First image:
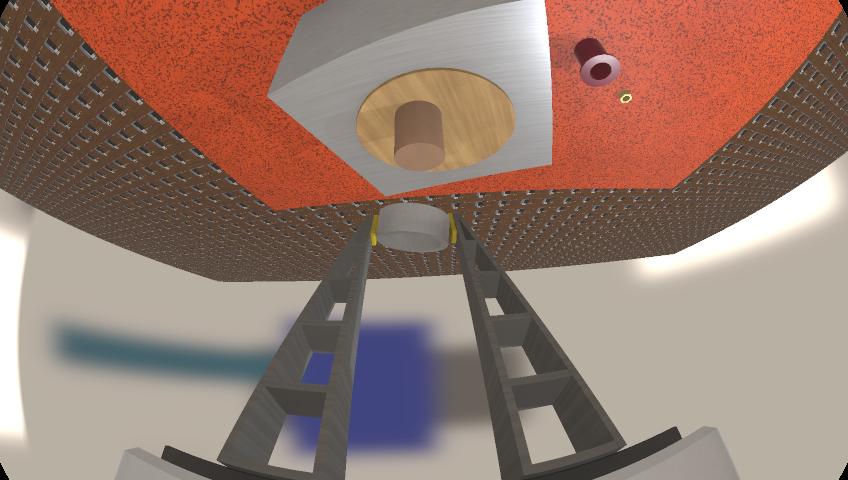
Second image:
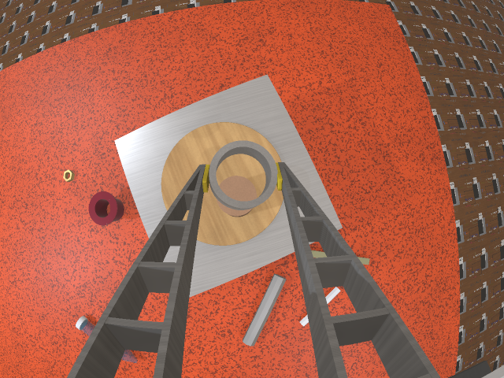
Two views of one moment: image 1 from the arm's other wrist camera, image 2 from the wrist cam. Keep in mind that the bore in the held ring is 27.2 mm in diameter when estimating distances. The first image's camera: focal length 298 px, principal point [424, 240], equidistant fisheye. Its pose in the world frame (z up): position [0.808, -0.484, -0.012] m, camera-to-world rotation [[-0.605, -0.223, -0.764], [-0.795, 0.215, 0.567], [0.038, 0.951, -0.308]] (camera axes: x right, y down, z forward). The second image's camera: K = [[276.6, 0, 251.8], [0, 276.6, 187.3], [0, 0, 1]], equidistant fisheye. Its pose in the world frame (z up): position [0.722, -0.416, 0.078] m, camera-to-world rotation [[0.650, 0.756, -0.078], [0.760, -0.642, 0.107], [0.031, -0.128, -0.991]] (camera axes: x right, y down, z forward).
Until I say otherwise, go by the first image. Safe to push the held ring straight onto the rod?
Not yet. Tilt the held ring's tail end 6.9° right, pivoting on its leading end. Shift the held ring 3.5 mm right and 6.1 mm to the near side. Then slide it straight on.
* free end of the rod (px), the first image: [419, 158]
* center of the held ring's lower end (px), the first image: [414, 216]
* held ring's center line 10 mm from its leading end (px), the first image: [412, 236]
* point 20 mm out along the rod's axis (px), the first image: [421, 193]
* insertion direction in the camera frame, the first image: [-0.04, -0.95, 0.31]
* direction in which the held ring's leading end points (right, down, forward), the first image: [0.08, -0.95, 0.29]
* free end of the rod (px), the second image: [236, 195]
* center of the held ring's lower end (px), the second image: [240, 178]
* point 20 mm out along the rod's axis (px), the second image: [235, 192]
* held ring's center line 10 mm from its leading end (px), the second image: [243, 174]
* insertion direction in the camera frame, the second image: [-0.03, 0.13, 0.99]
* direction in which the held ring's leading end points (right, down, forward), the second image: [-0.15, 0.15, 0.98]
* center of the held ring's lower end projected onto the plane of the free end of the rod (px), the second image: [241, 186]
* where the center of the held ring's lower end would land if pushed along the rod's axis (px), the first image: [413, 164]
